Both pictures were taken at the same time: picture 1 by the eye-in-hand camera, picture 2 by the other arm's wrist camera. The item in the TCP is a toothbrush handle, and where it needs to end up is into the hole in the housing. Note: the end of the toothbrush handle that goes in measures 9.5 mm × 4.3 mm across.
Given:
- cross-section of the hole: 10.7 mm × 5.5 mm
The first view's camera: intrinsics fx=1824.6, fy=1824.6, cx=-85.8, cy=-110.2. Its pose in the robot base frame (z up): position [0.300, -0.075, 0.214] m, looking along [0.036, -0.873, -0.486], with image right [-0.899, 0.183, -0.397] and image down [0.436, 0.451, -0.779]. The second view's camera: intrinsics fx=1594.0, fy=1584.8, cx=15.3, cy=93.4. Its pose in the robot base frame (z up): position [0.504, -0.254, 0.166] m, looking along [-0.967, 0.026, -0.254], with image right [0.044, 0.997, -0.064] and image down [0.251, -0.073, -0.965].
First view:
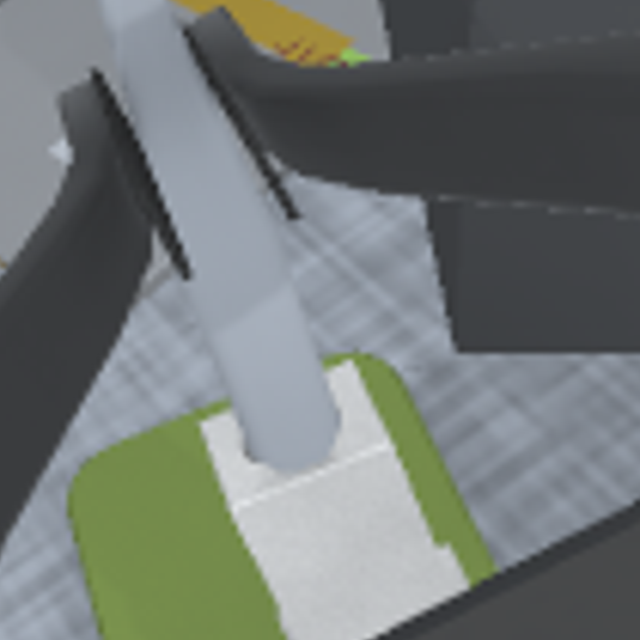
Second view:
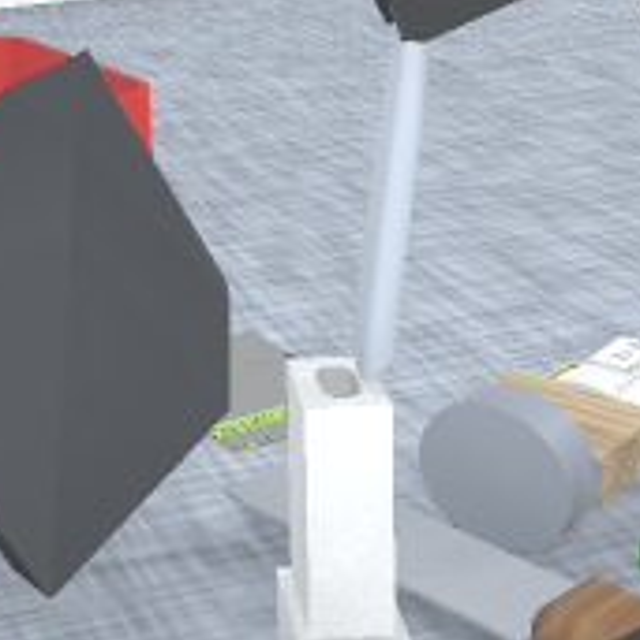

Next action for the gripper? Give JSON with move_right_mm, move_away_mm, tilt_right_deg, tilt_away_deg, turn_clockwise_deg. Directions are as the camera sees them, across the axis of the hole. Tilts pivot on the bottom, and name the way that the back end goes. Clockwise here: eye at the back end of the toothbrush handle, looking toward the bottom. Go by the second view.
{"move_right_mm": -4.2, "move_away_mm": -0.9, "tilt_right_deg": -7, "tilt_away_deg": -4, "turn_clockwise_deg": 3}

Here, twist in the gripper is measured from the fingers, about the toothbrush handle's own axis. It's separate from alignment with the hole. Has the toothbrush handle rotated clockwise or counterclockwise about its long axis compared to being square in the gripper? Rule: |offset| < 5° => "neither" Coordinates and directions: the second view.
neither
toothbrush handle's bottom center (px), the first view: (302, 455)
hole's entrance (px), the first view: (291, 431)
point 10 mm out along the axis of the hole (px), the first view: (261, 367)
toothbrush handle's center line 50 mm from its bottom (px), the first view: (180, 131)
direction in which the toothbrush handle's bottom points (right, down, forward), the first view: [0.33, 0.72, 0.61]
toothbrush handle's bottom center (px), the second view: (367, 372)
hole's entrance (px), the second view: (337, 381)
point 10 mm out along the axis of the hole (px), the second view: (337, 316)
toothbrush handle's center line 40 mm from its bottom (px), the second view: (403, 100)
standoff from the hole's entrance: 1 mm
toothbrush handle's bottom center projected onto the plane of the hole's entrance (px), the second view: (367, 379)
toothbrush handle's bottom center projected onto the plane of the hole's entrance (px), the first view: (306, 462)
